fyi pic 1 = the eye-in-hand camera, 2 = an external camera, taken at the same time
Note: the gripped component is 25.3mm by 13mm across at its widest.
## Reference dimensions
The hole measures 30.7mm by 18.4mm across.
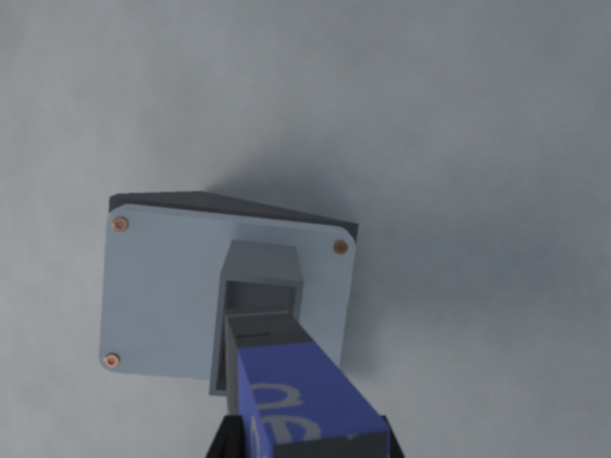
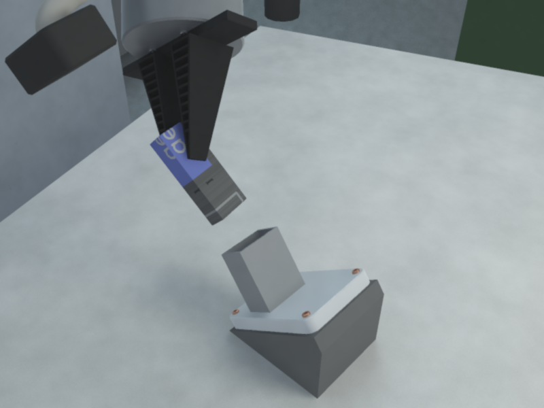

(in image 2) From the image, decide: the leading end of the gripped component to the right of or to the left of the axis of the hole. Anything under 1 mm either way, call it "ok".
left
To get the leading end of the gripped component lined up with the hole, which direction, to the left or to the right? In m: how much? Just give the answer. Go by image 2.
right, 0.0031 m
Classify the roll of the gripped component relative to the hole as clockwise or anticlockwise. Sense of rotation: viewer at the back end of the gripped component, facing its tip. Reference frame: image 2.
anticlockwise
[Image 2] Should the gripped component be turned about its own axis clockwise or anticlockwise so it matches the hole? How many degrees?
clockwise, 7.0°
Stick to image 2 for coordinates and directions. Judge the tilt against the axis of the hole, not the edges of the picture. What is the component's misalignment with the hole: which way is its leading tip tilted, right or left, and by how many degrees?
Right, 10.7 degrees
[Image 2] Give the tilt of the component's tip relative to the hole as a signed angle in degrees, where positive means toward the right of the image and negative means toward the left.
+10.7°
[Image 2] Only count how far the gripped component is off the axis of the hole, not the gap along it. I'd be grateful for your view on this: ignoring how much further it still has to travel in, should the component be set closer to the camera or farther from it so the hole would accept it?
farther
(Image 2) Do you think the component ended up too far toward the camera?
Yes
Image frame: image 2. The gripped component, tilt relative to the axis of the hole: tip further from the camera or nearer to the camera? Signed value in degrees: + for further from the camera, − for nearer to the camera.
-2.9
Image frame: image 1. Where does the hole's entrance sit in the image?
x=255, y=339
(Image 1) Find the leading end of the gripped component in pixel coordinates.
x=255, y=362
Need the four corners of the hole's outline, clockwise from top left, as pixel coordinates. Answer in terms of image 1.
x=226, y=280, x=296, y=286, x=283, y=395, x=215, y=390
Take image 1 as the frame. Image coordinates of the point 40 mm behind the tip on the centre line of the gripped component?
x=289, y=446
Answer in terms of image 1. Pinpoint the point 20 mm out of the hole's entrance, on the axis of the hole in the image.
x=253, y=372
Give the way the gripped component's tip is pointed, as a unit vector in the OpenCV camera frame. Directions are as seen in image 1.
[-0.22, -0.06, 0.97]
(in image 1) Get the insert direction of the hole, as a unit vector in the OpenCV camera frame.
[-0.07, -0.18, 0.98]
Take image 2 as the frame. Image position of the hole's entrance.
x=249, y=240
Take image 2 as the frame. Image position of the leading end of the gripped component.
x=229, y=212
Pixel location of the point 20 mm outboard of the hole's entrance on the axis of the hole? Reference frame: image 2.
x=235, y=213
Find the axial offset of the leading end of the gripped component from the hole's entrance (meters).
0.0226 m
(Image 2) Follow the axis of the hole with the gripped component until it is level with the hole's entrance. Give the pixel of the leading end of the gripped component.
x=245, y=243
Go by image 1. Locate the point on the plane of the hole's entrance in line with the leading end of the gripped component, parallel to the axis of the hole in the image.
x=257, y=326
